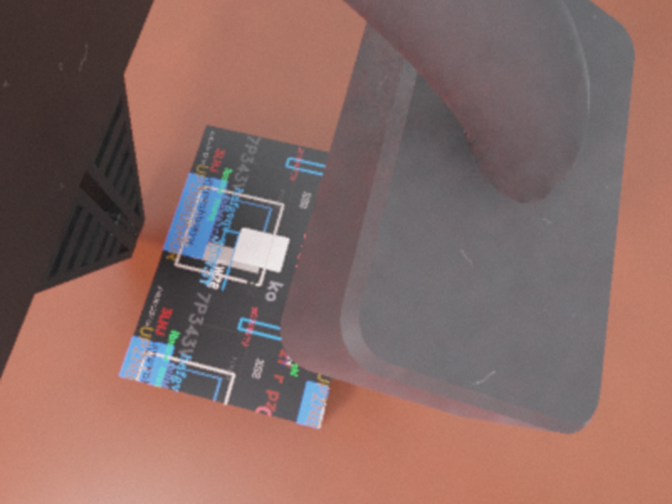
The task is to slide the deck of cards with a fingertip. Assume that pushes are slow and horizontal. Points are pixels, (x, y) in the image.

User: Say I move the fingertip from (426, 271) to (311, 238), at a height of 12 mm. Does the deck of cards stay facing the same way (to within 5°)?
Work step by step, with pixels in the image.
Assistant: In the image, it goes mostly left.
The center of mass is at (261, 271).
The push's line passes above the center of mass.
Pushing left, above the center of mass, turns it counterclockwise.
Answer: No.
